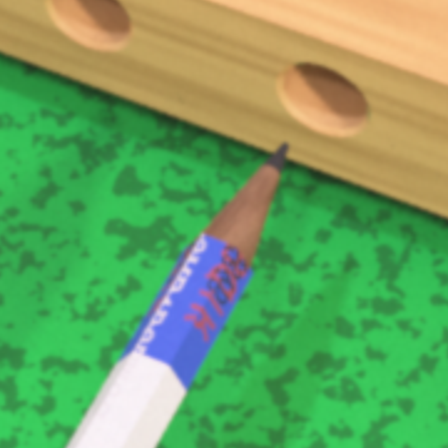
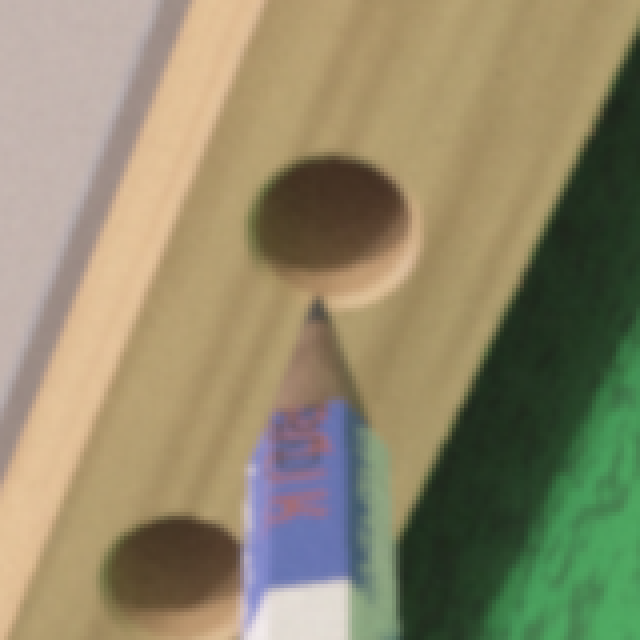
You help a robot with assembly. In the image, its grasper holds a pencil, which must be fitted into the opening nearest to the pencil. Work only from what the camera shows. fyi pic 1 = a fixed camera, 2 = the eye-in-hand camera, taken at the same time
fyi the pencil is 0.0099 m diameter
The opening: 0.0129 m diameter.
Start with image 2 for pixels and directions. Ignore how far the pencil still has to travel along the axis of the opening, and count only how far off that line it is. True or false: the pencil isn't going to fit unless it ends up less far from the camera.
True

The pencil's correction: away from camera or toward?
Toward the camera.

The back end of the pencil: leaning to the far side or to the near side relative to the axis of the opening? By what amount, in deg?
Far side, 0.1 degrees

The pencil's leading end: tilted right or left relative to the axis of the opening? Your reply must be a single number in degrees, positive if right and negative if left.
-0.1

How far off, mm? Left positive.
1.3 mm
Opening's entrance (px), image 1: (322, 99)
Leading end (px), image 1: (286, 144)
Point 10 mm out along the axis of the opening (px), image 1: (294, 149)
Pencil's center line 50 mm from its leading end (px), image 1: (126, 419)
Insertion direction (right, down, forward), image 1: [0.46, -0.68, 0.57]
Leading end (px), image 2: (318, 302)
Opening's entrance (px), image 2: (334, 231)
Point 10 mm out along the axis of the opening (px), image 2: (334, 292)
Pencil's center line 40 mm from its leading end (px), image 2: (318, 614)
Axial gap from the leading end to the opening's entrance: 10.4 mm
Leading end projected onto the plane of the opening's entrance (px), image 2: (318, 238)
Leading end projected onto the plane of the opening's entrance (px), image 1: (316, 92)
